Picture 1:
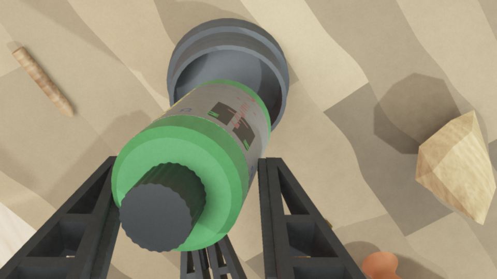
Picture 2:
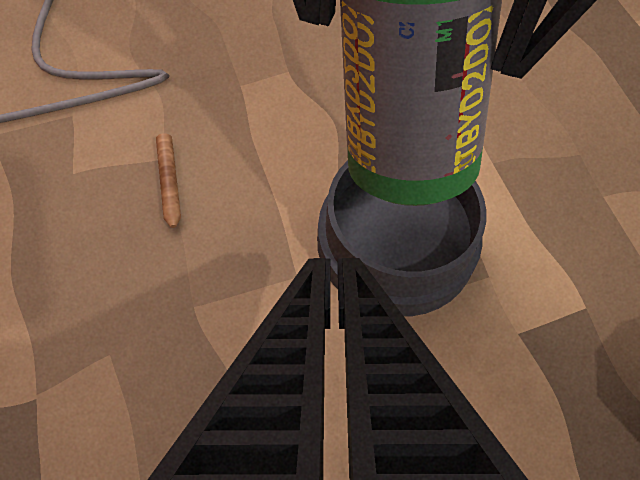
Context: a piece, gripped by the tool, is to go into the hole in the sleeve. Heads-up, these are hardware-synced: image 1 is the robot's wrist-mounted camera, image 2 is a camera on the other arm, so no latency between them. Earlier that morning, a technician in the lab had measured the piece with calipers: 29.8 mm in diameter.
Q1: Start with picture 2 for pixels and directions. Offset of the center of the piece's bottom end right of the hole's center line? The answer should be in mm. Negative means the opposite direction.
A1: -0.9
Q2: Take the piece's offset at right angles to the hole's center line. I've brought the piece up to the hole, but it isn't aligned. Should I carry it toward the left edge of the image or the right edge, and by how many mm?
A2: The right edge, 0.9 mm
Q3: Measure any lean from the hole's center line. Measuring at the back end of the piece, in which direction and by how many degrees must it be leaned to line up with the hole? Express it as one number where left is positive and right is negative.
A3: -11°
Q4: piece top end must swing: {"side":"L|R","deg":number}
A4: {"side":"R","deg":11}
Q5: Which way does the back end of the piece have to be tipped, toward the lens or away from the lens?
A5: Toward the lens
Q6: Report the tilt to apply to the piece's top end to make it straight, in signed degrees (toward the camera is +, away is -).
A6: +15°
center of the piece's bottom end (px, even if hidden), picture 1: (224, 124)
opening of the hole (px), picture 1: (228, 100)
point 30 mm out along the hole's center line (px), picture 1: (227, 148)
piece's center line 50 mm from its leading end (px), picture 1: (181, 183)
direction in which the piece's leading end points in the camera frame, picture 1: [0.16, -0.29, 0.94]
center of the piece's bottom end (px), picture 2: (413, 169)
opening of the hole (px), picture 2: (407, 205)
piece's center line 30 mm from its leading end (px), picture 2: (417, 47)
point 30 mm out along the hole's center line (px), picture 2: (428, 129)
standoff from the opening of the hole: 15.5 mm
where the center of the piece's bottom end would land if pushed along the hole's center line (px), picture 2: (403, 205)
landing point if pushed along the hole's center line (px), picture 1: (225, 100)
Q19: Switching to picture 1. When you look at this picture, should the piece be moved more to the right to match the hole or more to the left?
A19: right
